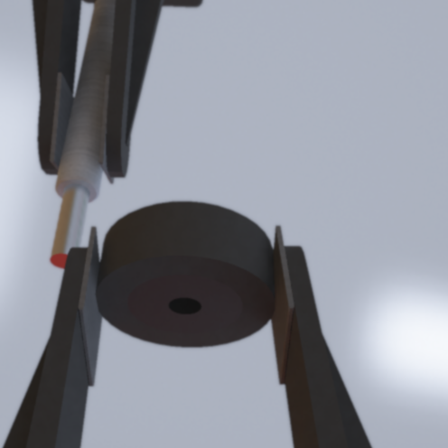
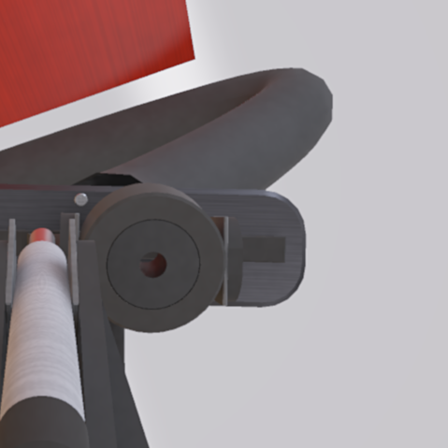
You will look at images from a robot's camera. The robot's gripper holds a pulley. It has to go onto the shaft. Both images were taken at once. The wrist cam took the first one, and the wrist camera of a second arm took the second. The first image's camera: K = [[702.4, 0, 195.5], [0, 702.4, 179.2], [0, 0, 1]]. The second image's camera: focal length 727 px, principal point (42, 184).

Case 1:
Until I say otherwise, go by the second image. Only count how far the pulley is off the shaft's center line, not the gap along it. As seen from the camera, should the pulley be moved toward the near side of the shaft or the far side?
near
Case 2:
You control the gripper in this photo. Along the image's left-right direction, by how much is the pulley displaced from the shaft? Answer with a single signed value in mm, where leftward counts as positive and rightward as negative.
-25 mm
